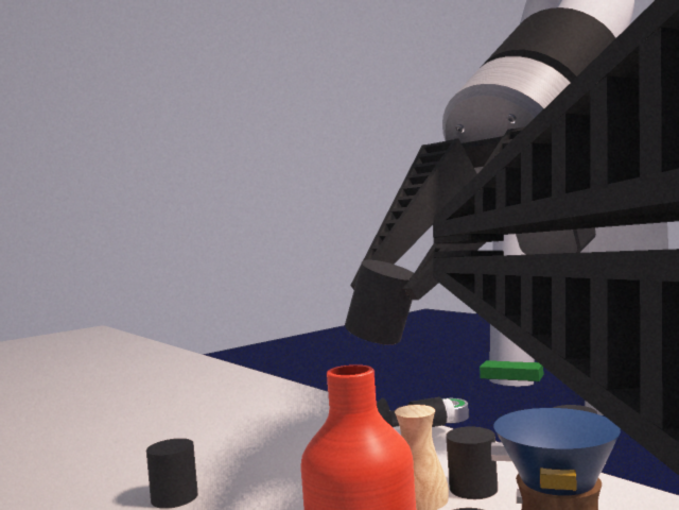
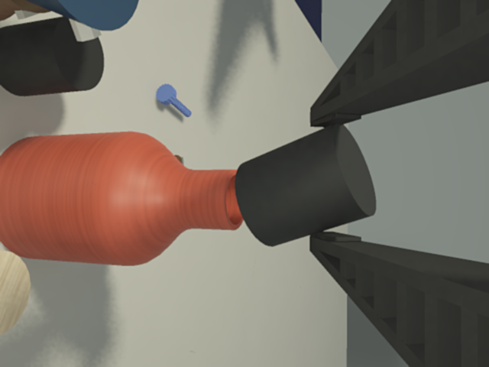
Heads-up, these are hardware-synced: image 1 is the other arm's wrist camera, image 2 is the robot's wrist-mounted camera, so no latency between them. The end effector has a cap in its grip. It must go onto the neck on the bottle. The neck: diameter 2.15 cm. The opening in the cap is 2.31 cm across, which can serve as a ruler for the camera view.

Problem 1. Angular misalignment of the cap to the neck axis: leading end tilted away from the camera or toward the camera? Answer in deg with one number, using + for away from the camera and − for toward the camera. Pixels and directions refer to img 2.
9

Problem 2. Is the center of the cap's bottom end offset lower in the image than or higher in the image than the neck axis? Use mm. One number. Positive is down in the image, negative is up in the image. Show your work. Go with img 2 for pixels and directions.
Leading end at [260, 203], neck at [236, 199]
Gap along the axis ≈ 14.6 mm
Pushed straight on, it lands at [217, 203]
Its miss has a component of 3.5 px down in the image
Scale that way ≈ 2.98 px/mm
Offset = 3.5 / 2.98 = 1.2 mm
Answer: 1.2

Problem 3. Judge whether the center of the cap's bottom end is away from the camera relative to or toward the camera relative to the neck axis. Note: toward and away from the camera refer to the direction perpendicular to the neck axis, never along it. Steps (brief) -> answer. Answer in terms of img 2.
Img 2: leading end at [260, 203], neck at [236, 199]
Img 1: leading end at [372, 332], neck at [350, 370]
Let g be the gap along the axis, d the offset away from img 2's camera, and s the offset downward in img 2
s ≈ 1.2 mm
In img 2 it looks 7.4 mm out along the axis: 0.92 g + 0.38 d = 7.4
In img 1 it looks 11.9 mm across the axis (right is positive): -0.79 d - 0.62 s = 11.9
Solving: g = 14.7 mm, d = -16.0 mm
Answer: Toward
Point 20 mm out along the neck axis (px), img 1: [346, 327]
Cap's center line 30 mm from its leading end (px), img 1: [389, 272]
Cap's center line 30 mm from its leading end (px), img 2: [350, 170]
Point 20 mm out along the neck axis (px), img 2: [291, 200]
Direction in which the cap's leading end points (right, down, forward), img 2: [-0.82, 0.33, 0.47]
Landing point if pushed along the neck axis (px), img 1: [374, 363]
